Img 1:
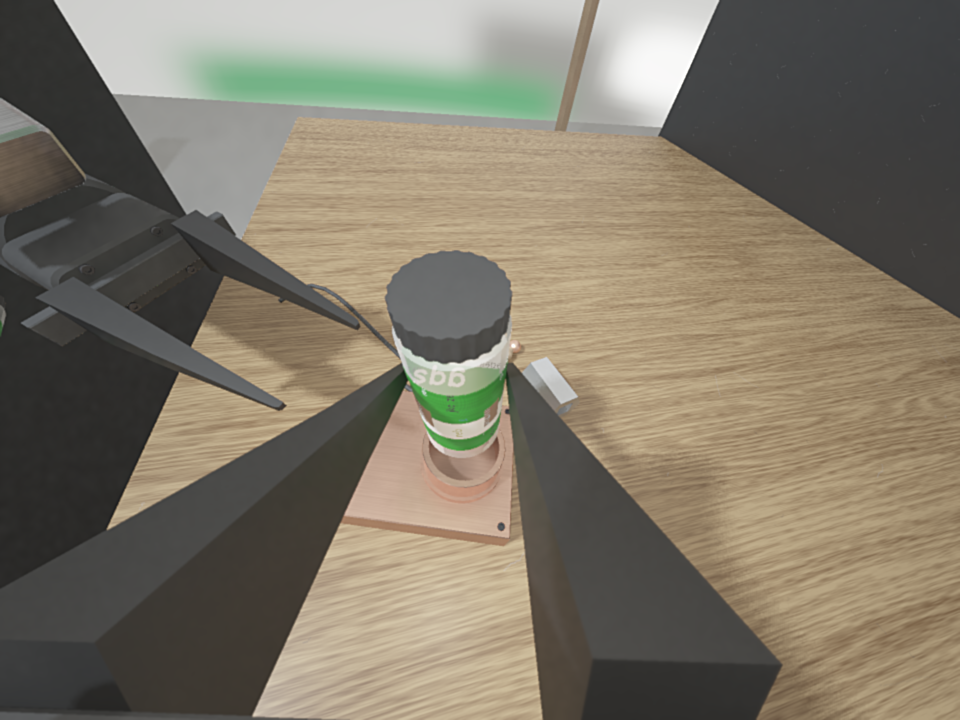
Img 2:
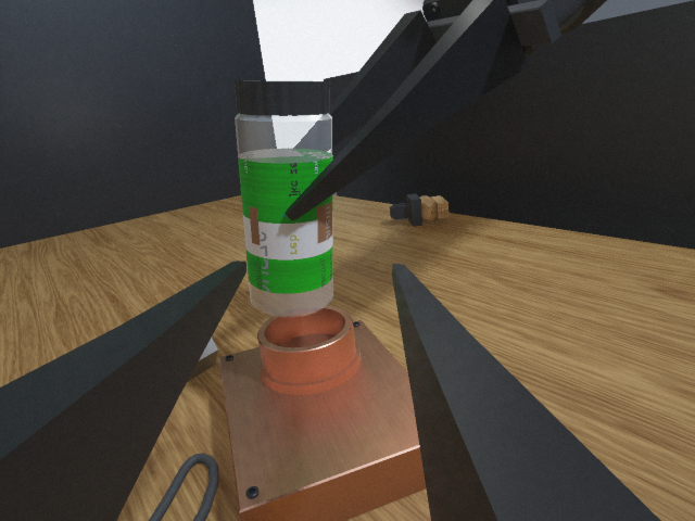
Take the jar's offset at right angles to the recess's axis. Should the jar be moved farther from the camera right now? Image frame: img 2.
Yes
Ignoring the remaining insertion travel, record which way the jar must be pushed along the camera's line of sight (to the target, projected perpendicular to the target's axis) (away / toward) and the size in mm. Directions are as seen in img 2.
Away, 3.1 mm
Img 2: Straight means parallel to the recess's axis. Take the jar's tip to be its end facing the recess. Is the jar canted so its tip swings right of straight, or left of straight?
Left
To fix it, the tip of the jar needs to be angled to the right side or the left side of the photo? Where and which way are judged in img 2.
It needs to be angled to the right side.
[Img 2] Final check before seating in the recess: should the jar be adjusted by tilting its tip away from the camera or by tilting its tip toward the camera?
It should be adjusted by tilting its tip 4° toward the camera.
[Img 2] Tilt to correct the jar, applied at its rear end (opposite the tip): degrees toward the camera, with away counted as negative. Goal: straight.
-4°
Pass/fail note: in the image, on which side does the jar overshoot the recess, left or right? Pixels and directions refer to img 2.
Left
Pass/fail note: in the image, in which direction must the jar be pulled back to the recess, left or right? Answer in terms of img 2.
Right
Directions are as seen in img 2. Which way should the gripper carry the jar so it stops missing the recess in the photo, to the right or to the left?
It should carry it to the right.
